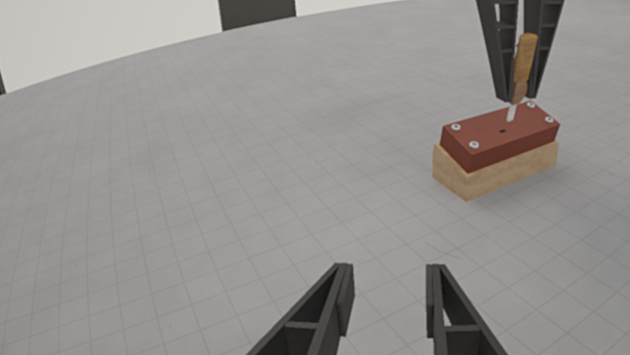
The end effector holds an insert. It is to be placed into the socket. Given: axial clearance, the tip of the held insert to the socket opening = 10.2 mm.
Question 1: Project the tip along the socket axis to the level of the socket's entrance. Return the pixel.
(505, 134)
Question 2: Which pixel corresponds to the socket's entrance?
(502, 131)
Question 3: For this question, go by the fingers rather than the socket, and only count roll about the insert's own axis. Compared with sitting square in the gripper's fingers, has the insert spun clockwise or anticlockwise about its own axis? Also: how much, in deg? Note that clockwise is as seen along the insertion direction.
Hard to tell from this view: somewhere between 45.0 degrees clockwise and 18.0 degrees anticlockwise. I'd look again from closer, or from another side.
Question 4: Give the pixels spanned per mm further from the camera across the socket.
1.0
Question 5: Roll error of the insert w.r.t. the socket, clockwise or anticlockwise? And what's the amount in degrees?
Can't tell exactly from this view: somewhere between 23.0 degrees clockwise and 40.0 degrees anticlockwise. A closer look or another angle would help.
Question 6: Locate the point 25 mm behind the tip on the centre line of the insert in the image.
(518, 82)
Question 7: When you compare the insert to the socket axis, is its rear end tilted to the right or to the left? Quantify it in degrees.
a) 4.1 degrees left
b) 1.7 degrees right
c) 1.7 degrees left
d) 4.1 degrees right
c
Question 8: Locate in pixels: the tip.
(509, 120)
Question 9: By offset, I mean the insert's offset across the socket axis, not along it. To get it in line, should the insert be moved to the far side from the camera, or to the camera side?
To the far side from the camera, 2.0 mm.
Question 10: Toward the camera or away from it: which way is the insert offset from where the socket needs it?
Toward
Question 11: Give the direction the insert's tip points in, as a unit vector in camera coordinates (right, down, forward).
[-0.08, 0.77, 0.63]
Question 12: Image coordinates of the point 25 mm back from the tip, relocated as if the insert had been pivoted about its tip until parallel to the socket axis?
(519, 82)
